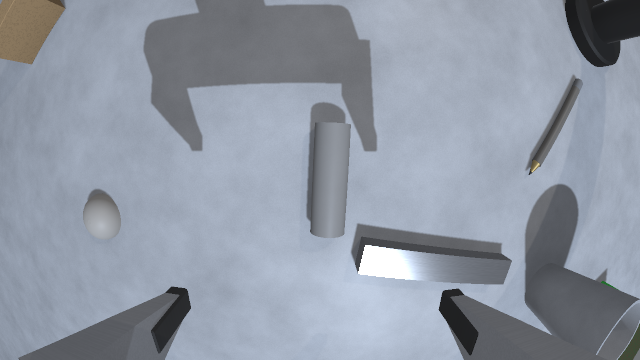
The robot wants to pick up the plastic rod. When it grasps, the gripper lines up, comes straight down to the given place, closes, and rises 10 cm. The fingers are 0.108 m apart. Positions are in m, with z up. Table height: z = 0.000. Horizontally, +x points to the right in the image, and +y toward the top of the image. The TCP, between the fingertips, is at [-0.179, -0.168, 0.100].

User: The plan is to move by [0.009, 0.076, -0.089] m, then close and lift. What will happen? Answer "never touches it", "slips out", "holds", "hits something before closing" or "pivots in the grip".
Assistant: holds
